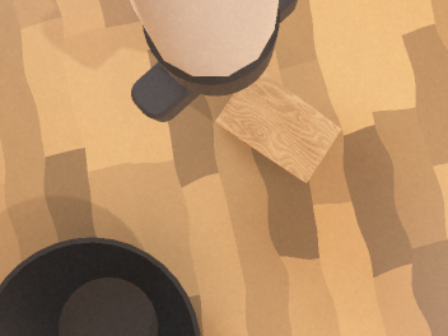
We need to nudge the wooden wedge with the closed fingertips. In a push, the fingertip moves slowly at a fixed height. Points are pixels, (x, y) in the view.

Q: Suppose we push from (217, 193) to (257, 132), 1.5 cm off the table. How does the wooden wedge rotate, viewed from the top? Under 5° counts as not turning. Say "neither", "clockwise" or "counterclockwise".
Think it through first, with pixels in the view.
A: In the view, it goes mostly up.
The center of mass is at (267, 117).
The push's line passes through the center of mass.
Pushing up, through the center of mass, slides it with almost no turn.
Answer: neither
